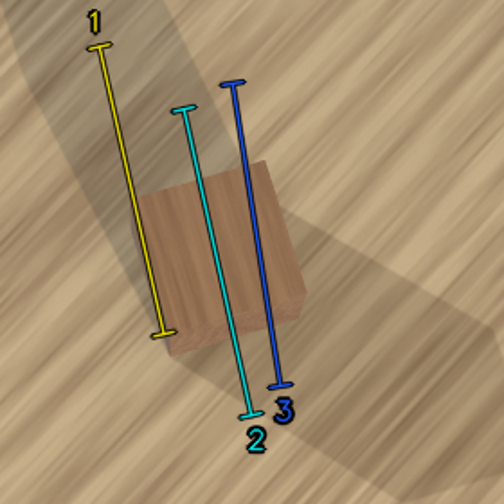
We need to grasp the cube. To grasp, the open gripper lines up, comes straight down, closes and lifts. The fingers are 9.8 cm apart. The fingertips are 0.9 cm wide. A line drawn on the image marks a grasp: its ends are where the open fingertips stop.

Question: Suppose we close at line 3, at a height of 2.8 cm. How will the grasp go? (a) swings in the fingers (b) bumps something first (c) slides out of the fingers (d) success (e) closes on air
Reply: d
